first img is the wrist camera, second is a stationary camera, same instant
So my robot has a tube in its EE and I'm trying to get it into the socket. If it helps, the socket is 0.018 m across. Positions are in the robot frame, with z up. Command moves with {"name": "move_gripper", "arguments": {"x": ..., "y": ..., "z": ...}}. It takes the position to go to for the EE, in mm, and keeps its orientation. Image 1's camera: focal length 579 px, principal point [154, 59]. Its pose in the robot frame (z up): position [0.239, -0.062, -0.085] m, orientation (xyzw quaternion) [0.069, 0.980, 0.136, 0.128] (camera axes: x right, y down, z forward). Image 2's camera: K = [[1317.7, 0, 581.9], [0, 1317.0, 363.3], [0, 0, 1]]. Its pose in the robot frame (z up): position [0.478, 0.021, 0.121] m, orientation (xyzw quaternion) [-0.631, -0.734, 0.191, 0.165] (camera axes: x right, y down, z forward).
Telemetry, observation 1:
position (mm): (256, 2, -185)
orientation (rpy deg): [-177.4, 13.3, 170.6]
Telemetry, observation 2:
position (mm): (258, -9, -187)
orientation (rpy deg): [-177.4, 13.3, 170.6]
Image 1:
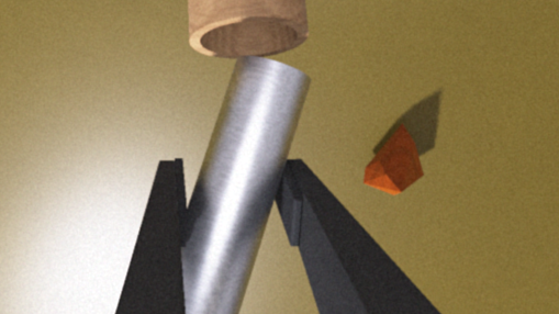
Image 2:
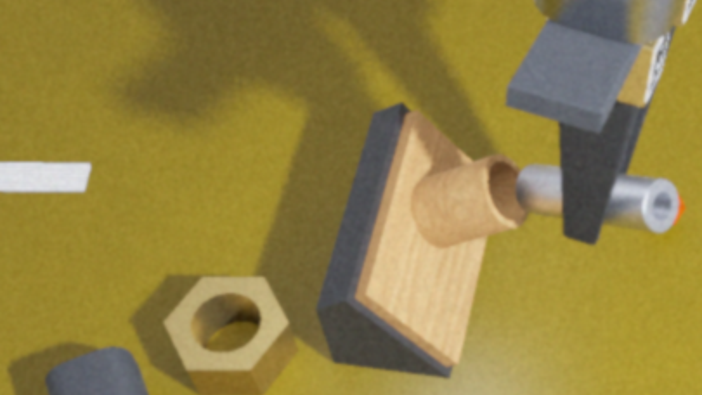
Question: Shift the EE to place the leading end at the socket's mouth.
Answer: {"name": "move_gripper", "arguments": {"x": 262, "y": -16, "z": -184}}

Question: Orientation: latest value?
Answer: [-177.4, 13.3, 170.6]

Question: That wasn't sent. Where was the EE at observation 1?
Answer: (256, 2, -185)
